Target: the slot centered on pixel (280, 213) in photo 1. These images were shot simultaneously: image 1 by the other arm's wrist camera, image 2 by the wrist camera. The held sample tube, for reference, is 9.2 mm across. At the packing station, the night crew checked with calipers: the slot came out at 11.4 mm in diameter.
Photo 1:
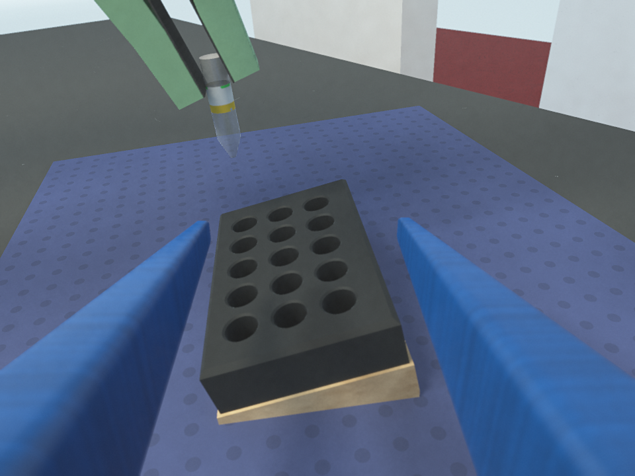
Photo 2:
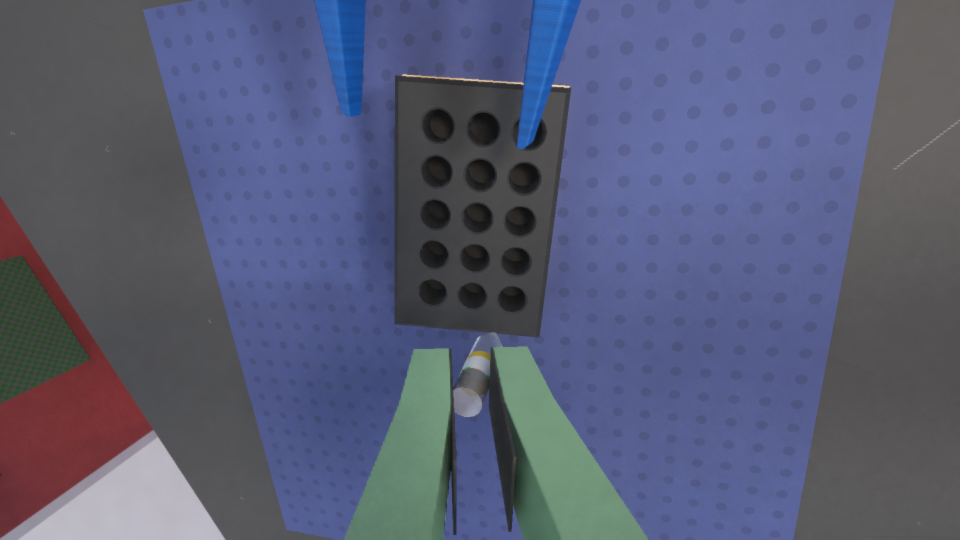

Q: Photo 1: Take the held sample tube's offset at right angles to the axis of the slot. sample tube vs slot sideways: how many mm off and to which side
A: 10 mm, left
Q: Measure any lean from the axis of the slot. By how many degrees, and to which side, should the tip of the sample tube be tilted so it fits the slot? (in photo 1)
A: 9° to the right
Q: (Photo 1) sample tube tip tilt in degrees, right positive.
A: -9
